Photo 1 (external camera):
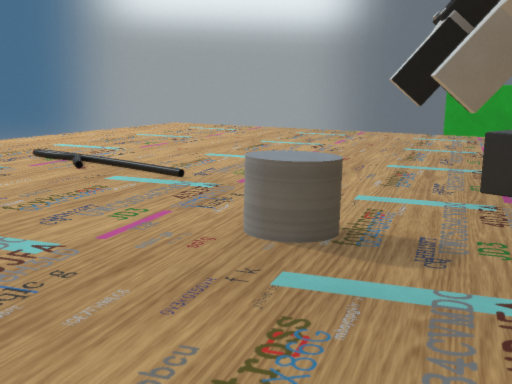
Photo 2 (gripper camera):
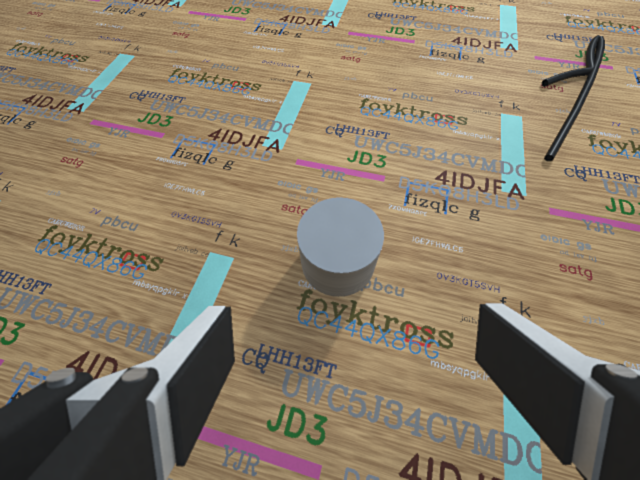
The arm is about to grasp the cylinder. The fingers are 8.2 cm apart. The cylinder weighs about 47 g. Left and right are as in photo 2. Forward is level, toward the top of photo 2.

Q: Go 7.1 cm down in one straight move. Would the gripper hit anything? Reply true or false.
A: true
